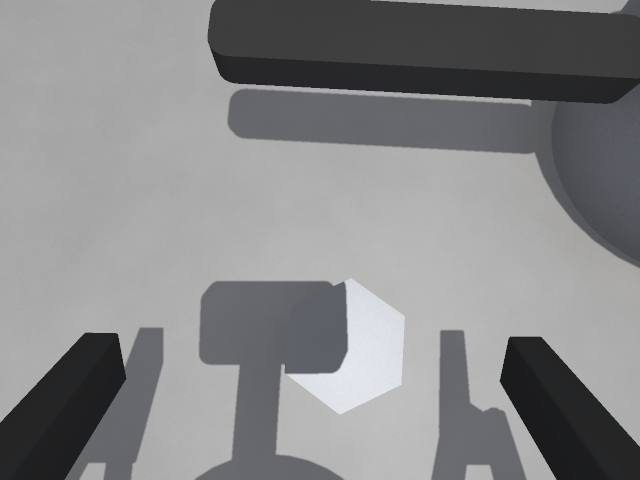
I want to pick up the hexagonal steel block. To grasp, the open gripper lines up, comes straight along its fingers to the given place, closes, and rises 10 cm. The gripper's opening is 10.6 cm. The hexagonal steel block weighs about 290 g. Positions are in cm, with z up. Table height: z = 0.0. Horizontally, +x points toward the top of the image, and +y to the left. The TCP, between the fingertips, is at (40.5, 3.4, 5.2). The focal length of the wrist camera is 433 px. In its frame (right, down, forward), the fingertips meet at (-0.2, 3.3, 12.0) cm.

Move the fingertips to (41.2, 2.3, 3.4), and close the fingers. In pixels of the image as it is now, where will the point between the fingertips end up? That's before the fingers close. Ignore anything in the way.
(350, 333)

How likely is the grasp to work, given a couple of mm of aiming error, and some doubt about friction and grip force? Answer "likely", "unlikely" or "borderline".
borderline

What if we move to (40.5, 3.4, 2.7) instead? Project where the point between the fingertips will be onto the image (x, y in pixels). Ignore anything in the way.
(314, 355)

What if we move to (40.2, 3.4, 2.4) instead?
(314, 364)

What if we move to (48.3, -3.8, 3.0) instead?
(509, 137)

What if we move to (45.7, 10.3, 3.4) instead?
(113, 197)

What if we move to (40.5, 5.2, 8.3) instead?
(227, 364)

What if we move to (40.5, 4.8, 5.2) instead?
(263, 358)
